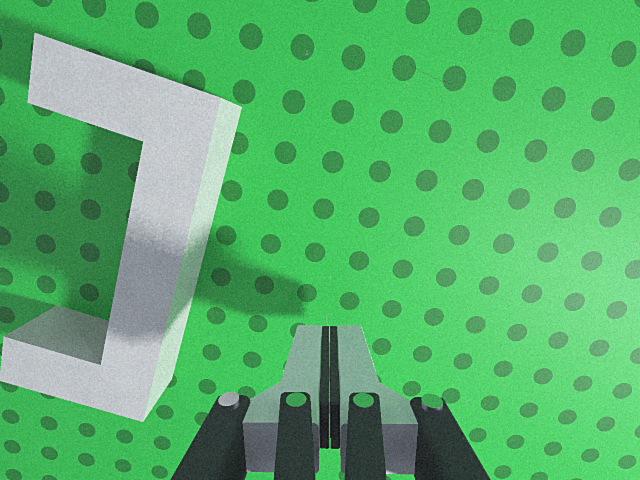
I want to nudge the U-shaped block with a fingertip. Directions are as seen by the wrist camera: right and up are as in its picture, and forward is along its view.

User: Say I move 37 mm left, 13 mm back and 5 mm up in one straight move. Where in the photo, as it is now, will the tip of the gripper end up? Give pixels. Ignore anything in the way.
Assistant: (206, 339)

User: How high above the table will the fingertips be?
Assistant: 32 mm

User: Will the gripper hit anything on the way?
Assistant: No.

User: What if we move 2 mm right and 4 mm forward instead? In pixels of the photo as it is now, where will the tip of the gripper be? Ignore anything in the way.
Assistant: (334, 340)

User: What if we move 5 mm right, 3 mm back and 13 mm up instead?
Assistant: (345, 305)

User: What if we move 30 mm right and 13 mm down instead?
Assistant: (418, 381)

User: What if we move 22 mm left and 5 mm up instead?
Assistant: (263, 327)
